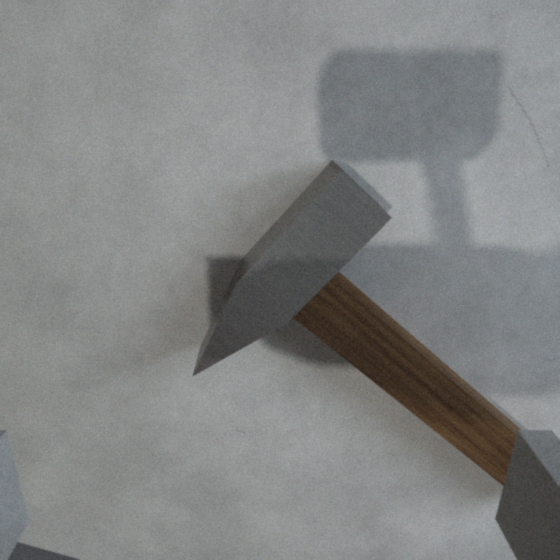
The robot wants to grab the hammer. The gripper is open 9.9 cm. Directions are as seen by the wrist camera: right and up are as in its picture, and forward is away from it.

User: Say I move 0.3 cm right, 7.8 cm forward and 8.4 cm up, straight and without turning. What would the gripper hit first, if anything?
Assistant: Nothing

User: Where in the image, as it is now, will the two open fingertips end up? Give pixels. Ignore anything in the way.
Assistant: [146, 157] and [412, 161]

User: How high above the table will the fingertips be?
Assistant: 2.2 cm
